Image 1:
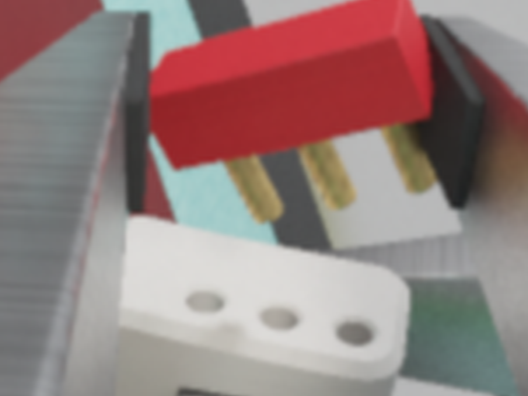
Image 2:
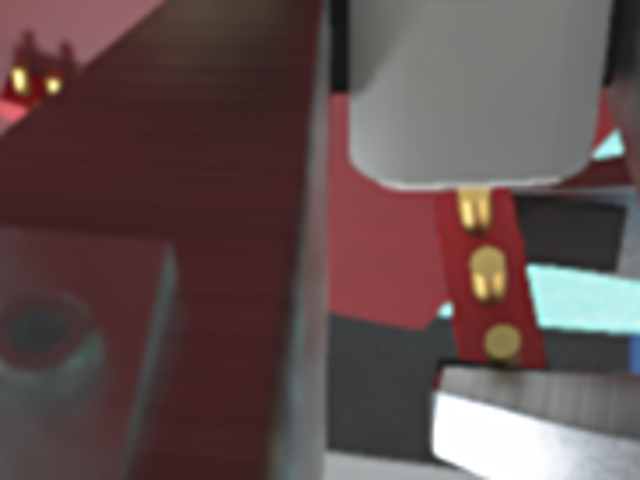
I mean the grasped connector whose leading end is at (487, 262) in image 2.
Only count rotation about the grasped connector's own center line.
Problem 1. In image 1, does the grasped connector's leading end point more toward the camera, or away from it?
Away
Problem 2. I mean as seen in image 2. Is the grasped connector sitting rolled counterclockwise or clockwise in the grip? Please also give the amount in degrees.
19 degrees counterclockwise
